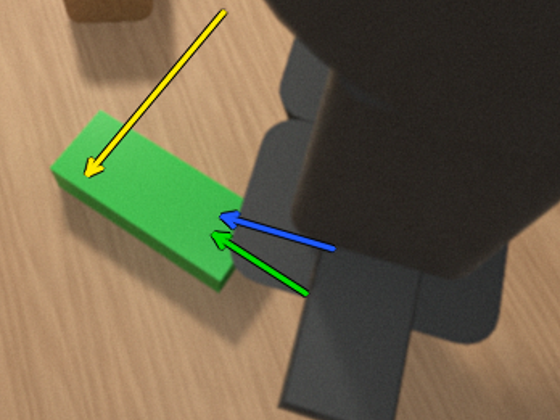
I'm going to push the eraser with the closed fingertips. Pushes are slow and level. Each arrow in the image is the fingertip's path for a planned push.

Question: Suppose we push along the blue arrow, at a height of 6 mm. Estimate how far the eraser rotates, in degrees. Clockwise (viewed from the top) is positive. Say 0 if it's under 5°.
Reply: 0
